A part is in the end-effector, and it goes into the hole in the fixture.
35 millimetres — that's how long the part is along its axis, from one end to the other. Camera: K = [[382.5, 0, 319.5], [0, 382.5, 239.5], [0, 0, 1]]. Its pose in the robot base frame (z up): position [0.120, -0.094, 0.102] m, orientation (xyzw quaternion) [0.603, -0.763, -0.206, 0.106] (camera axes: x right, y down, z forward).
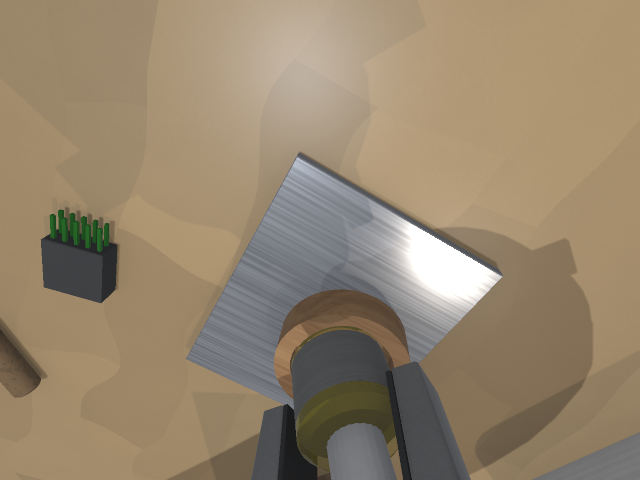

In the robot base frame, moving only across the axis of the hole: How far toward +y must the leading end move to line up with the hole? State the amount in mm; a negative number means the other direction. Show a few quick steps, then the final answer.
Move to the right ≈ 1.5 mm, along [-0.27, -0.96, 0.00]
Move away from the viewer ≈ 19.2 mm, along [-0.96, 0.27, 0.00]
y: 1.5 × -0.96 + 19.2 × 0.27 = 3.7 mm
Answer: +3.7
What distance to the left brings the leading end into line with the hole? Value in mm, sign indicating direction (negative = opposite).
-1.5
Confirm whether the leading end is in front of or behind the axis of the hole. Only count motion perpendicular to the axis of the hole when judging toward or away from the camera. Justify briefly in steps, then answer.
Leading end at (336,357), hole at (341,370)
Gap along the axis ≈ 15.2 mm
Pushed straight in, it lands at (339,317)
Its miss has a component of 51.8 px toward the viewer
Scale that way ≈ 2.7 px/mm
Offset = 51.8 / 2.7 = 19.2 mm
Answer: In front
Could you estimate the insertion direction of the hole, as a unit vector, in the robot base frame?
[0.00, 0.00, -1.00]
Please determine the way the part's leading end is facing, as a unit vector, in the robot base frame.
[0.03, 0.20, -0.98]
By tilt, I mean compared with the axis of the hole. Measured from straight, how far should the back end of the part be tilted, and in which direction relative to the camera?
2°, away from the camera
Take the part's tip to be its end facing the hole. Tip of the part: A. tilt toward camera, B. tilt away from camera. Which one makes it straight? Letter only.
A
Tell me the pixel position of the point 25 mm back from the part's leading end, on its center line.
(357,454)
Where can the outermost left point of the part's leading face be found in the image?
(299,360)
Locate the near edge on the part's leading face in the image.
(337,327)
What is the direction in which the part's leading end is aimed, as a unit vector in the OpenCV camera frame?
[-0.12, -0.42, 0.90]
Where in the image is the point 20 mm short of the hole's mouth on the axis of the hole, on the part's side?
(338,429)
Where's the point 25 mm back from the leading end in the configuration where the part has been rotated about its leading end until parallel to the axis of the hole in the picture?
(329,456)
